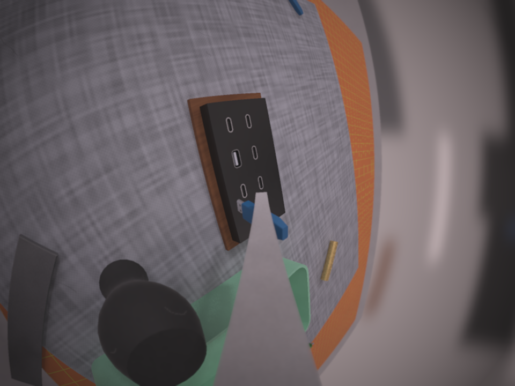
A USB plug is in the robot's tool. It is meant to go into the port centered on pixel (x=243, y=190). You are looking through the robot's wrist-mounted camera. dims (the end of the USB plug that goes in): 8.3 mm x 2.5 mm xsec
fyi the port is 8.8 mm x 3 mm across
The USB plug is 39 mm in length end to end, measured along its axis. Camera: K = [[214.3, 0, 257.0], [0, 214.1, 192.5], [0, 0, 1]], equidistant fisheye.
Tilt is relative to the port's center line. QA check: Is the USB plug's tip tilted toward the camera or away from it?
The tip is tilted 2.2° away from the camera.
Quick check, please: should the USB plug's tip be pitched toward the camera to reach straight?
Yes
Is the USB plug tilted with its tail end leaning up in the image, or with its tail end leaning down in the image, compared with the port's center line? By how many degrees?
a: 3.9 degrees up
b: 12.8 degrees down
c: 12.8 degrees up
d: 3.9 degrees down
b
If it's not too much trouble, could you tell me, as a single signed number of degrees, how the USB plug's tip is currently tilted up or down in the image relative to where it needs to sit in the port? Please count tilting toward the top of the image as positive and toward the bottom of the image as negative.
+12.8°
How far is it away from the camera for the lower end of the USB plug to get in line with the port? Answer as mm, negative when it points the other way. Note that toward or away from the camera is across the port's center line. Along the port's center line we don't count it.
+12.9
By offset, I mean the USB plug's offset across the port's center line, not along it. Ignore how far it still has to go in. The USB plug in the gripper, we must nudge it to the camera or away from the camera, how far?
Away from the camera, 12.9 mm.
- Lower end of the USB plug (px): (238, 205)
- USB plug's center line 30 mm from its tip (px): (272, 225)
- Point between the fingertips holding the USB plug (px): (262, 214)
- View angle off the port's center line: 41.9 degrees
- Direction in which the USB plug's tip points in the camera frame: [-0.63, -0.30, 0.72]
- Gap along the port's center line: 12.1 mm
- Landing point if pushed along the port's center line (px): (226, 202)
